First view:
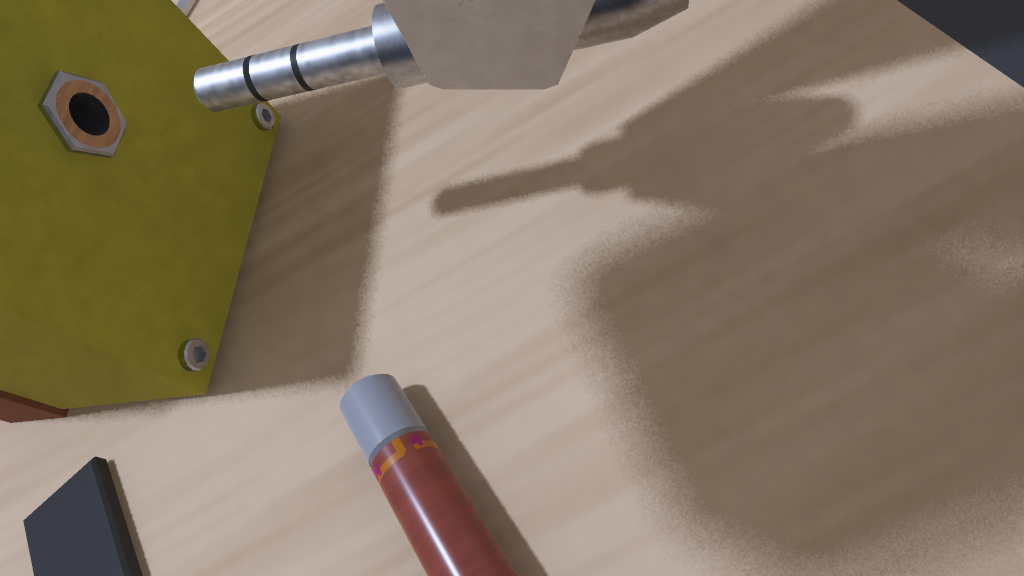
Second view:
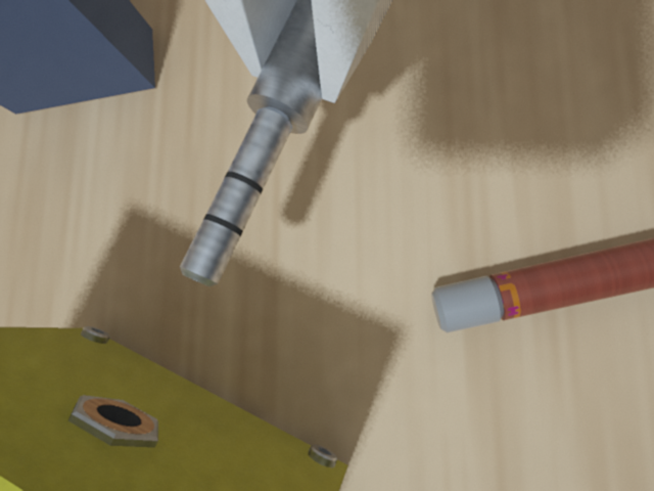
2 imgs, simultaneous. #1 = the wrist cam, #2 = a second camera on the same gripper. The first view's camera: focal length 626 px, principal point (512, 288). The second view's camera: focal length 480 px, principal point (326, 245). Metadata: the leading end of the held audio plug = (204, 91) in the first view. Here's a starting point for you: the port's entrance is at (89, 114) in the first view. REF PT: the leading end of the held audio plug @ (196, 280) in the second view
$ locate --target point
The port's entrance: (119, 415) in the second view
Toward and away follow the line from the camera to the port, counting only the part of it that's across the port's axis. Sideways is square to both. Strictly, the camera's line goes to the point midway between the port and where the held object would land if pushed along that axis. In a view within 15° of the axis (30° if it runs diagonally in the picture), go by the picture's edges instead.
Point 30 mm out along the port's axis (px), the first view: (242, 67)
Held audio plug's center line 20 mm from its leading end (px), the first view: (325, 62)
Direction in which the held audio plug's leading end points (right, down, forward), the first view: [-0.96, 0.13, 0.24]
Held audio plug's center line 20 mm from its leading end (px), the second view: (251, 167)
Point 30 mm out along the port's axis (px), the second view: (209, 231)
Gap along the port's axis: 22.3 mm
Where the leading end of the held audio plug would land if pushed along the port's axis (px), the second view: (129, 417)
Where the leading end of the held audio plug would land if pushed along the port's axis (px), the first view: (94, 124)

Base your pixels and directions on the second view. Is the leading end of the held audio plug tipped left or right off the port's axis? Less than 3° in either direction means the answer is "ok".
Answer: ok

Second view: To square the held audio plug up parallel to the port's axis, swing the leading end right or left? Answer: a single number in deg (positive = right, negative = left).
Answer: 0

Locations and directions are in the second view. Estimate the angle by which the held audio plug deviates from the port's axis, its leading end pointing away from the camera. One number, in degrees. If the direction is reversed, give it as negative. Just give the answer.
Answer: -5

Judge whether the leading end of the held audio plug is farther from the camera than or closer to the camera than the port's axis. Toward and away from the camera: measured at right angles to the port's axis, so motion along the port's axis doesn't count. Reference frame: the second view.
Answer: Farther

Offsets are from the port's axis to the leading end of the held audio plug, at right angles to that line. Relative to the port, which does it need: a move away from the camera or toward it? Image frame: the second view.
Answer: toward
